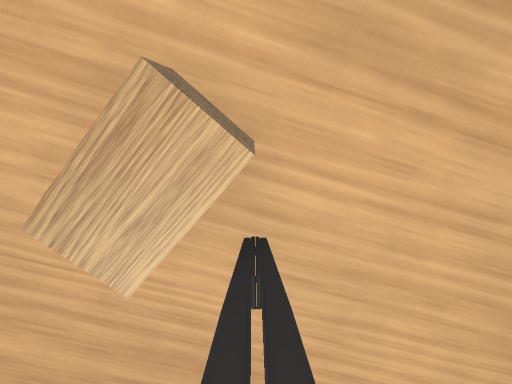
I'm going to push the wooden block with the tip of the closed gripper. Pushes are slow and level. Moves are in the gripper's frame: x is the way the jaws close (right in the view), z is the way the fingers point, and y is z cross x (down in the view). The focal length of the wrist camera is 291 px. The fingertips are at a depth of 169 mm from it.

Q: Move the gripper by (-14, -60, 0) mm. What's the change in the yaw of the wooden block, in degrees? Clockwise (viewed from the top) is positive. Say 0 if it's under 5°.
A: -24

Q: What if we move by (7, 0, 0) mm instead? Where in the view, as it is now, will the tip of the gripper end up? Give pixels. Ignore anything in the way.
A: (268, 249)
